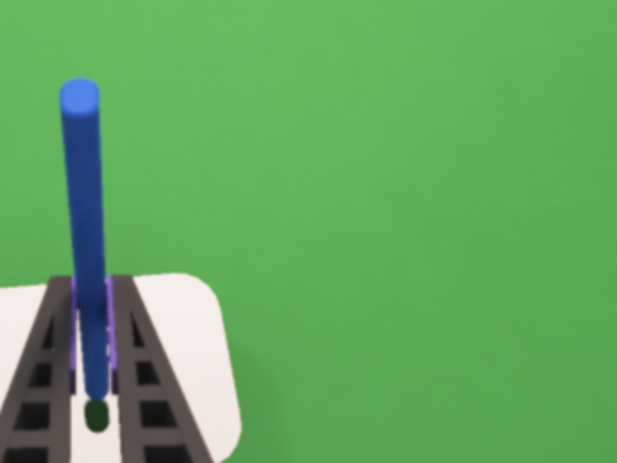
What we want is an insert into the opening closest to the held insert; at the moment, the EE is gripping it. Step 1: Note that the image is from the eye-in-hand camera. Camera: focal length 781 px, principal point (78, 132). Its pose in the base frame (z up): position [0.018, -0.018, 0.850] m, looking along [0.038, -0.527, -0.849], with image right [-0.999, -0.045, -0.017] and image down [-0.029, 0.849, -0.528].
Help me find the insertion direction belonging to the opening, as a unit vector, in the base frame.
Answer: [0.00, 0.00, -1.00]

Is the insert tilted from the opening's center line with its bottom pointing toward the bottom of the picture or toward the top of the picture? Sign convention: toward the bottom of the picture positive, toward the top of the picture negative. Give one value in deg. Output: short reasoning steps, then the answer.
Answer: Bottom at (96, 383)
50 mm back along its center line: (87, 225)
If it were straight, that would be at (97, 293)
The difference has a component of 72.3 px toward the top of the picture
At about 6.35 px/mm, that's 72.3 / 6.35 = 11.4 mm
Its back end leans asin(11.4 / 50) = 13° that way, so its bottom points toward the bottom of the picture
Answer: 13

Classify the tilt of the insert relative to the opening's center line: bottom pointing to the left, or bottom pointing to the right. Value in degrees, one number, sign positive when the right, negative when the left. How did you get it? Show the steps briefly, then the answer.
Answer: Bottom at (96, 383)
50 mm back along its center line: (87, 225)
If it were straight, that would be at (97, 293)
The difference has a component of 10.0 px to the left
At about 6.8 px/mm, that's 10.0 / 6.8 = 1.5 mm
Its back end leans asin(1.5 / 50) = 2° that way, so its bottom points to the right
Answer: 2

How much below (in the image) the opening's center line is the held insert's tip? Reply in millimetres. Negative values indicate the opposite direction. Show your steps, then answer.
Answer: Bottom at (96, 383), opening at (96, 414)
Gap along the axis ≈ 23.3 mm
Pushed straight in, it lands at (96, 410)
Its miss has a component of 4.5 px toward the top of the picture
Scale that way ≈ 4.68 px/mm
Offset = 4.5 / 4.68 = 1.0 mm
Answer: -1.0

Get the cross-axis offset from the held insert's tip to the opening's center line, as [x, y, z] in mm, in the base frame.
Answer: [-0.1, 0.9, 0.0]

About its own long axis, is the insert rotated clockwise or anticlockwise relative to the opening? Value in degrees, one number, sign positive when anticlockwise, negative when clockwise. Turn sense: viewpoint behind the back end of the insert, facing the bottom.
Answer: -4

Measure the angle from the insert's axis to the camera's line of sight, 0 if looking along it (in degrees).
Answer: 27°
